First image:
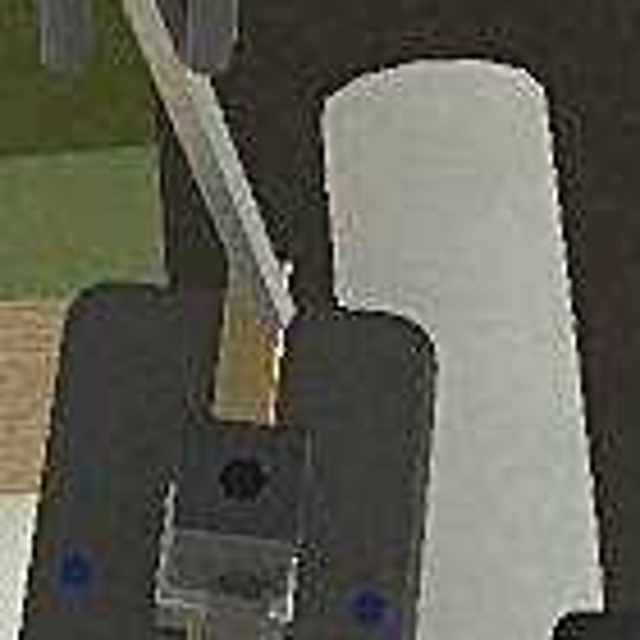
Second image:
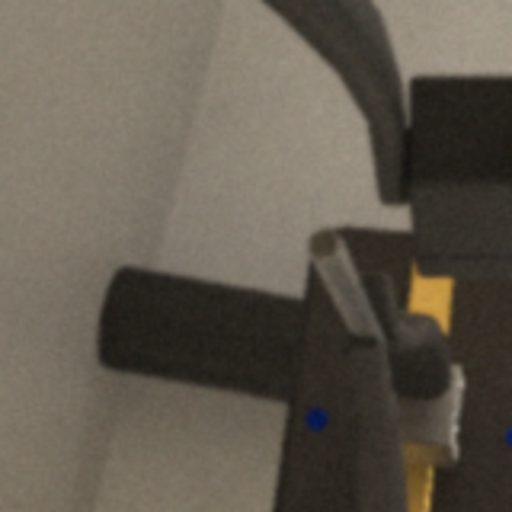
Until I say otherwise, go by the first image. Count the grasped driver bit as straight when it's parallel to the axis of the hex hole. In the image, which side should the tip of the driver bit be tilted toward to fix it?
Left
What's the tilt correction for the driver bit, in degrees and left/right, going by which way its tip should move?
11° left
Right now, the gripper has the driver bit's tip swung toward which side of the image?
Right
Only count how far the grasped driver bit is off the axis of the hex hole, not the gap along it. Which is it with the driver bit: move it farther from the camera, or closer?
Move it closer to the camera, 16 mm.
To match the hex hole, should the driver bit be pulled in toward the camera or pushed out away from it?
Pulled in
